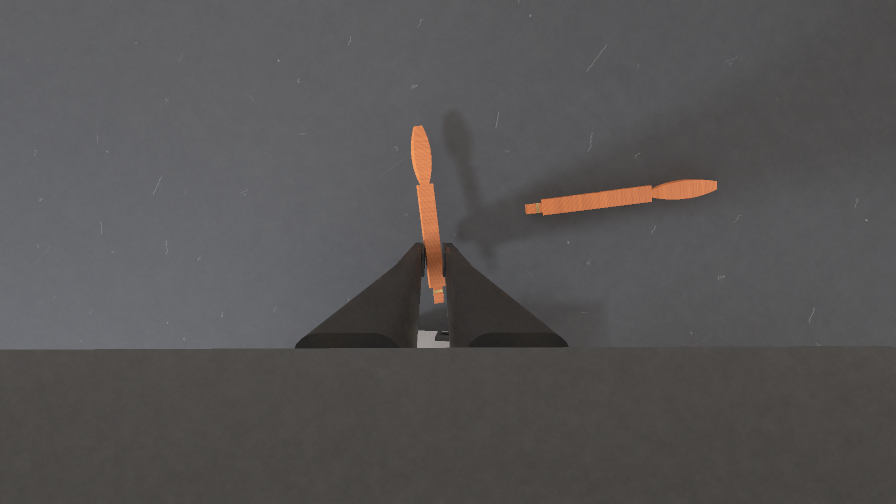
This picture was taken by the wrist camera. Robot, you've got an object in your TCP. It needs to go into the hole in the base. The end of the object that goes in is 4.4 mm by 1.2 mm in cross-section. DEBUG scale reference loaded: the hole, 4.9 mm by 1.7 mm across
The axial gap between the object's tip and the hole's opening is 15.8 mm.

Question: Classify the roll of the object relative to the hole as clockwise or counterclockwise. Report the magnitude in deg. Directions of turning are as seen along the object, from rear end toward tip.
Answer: Can't tell exactly from this view: probably between 11° counterclockwise and 59° counterclockwise. A closer look or another angle would help.

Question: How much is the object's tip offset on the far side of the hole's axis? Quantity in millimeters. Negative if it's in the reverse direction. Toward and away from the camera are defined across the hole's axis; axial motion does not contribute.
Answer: -2.1

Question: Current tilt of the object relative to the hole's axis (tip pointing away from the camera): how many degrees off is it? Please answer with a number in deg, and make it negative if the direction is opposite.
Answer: -8

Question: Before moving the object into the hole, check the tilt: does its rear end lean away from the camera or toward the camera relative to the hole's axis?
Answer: Away

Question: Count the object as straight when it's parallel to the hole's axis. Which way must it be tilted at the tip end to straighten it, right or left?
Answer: left

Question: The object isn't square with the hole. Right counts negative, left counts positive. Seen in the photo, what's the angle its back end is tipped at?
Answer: 5°

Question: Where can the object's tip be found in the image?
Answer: (439, 302)

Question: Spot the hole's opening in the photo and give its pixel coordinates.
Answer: (445, 333)

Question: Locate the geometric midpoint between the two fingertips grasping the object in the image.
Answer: (433, 253)

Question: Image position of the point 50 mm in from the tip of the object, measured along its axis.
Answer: (425, 190)

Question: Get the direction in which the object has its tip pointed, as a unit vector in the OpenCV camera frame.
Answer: [0.12, 0.99, 0.08]

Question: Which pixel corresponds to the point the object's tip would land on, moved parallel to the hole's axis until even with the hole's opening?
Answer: (440, 336)

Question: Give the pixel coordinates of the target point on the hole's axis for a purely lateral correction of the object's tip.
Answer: (444, 301)
